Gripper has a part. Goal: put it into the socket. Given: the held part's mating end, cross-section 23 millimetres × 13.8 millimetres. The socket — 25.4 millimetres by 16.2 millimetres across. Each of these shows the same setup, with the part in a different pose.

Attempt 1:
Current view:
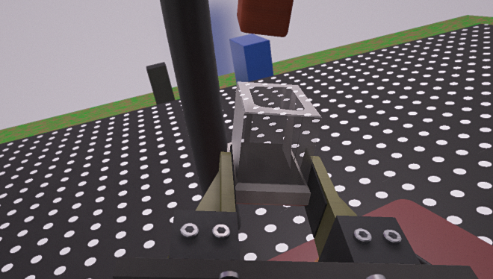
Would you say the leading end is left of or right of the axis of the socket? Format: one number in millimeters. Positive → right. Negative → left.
-7.8

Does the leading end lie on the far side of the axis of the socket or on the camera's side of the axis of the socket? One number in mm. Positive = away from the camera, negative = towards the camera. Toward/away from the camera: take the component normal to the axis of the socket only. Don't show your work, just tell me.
-1.3

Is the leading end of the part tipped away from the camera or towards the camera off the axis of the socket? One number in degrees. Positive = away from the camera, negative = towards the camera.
+6

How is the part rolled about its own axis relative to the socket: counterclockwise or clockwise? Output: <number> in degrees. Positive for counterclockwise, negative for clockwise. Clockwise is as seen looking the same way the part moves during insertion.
0
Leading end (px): (259, 26)
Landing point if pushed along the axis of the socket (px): (252, 95)

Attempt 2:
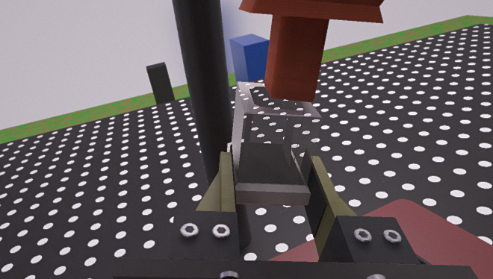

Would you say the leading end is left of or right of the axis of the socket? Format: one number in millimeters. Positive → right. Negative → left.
+3.7

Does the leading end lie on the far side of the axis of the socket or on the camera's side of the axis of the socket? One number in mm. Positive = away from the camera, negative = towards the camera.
+0.8

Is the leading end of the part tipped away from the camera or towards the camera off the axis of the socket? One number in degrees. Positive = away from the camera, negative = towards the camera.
-4

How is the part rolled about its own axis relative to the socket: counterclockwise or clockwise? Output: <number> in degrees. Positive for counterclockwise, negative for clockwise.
-1
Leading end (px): (286, 92)
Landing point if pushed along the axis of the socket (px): (285, 97)

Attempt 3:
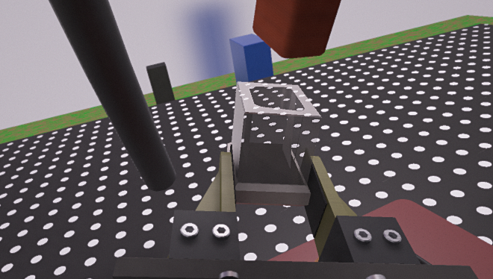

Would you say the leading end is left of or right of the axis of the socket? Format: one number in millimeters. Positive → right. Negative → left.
+0.5

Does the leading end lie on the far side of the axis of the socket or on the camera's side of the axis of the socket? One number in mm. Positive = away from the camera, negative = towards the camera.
-5.5

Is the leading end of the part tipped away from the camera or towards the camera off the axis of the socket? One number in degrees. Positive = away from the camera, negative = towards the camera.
+17

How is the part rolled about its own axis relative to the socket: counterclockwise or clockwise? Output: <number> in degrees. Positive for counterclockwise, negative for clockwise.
+26
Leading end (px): (284, 40)
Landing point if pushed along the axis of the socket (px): (275, 102)

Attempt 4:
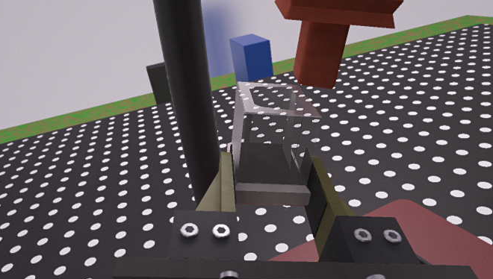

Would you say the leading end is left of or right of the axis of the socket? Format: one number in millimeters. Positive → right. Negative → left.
+12.2

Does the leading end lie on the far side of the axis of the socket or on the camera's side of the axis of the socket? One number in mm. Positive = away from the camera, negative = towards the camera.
+27.0

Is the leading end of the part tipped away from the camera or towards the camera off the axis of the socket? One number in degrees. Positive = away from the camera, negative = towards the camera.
+2

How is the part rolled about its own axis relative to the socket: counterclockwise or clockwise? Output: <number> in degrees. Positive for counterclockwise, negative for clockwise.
-5
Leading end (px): (311, 78)
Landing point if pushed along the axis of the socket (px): (311, 81)

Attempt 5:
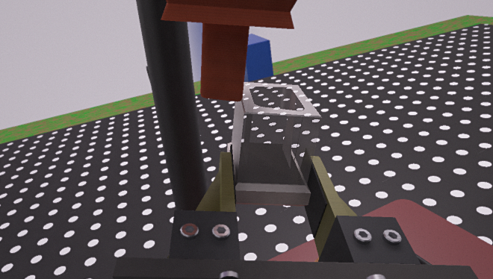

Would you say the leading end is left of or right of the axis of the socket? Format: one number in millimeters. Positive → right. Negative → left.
-18.9

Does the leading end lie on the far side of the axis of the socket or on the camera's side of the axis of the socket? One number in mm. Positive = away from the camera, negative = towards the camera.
+0.9

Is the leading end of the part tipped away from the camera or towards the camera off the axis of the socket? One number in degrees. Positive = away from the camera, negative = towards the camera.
0

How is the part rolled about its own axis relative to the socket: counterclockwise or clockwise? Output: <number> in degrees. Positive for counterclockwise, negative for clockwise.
0
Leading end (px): (220, 90)
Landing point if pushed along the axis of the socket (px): (220, 90)

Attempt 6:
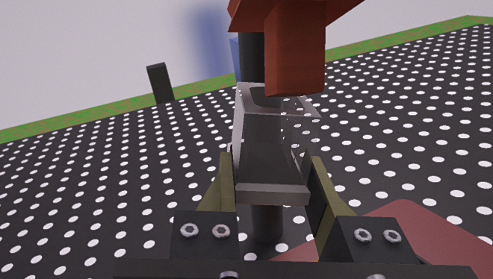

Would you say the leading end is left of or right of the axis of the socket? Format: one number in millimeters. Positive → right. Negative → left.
+5.3

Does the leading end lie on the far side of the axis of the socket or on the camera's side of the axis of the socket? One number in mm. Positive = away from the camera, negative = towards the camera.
-8.3

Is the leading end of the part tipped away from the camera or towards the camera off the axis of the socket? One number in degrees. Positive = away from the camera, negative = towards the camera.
-20

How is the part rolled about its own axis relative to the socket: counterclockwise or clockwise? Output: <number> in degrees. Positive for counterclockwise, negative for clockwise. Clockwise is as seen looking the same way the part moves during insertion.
+3
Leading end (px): (291, 94)
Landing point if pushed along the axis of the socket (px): (289, 106)

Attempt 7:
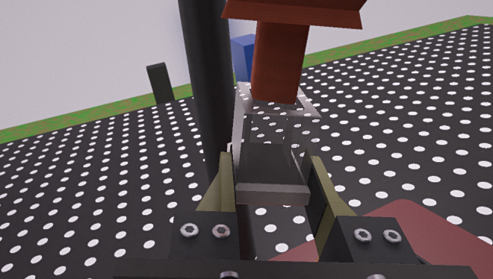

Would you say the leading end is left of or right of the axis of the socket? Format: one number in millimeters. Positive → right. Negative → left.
-1.5

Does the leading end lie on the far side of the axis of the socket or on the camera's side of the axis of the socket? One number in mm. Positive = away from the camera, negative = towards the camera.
-3.0

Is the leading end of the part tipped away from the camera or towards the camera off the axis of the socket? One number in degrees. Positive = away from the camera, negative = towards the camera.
+1

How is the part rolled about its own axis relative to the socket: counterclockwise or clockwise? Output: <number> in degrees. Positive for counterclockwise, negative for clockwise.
-4
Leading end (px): (271, 91)
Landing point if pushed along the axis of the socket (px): (270, 99)

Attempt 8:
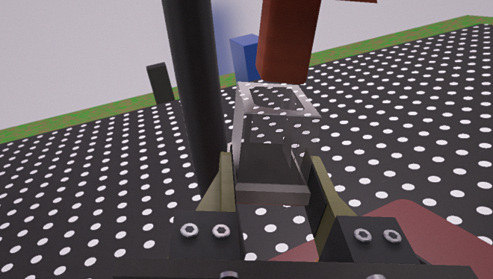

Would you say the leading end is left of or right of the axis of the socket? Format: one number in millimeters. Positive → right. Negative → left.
0.0

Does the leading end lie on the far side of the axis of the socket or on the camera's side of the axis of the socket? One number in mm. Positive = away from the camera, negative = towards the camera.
0.0

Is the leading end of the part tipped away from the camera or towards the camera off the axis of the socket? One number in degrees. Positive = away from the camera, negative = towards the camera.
0

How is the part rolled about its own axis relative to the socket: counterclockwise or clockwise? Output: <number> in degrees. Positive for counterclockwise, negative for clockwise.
0
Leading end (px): (278, 74)
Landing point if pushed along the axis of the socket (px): (274, 96)
